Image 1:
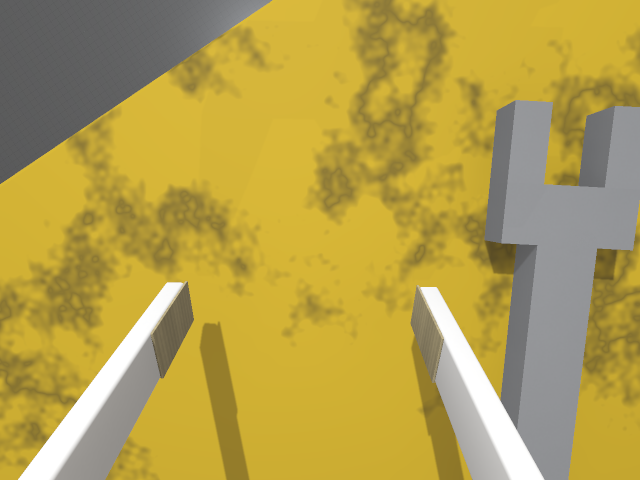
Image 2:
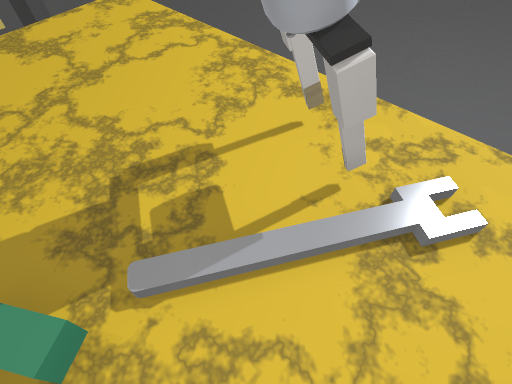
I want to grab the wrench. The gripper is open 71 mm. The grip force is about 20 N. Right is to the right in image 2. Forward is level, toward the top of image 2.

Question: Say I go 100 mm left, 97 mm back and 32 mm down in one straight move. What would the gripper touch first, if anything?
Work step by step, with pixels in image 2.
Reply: Path of the gripper's tip: (333, 132) to (207, 256)
Height above the table: 15 mm to -17 mm
After 57 mm, a finger hits the table at (295, 217).
Answer: The table
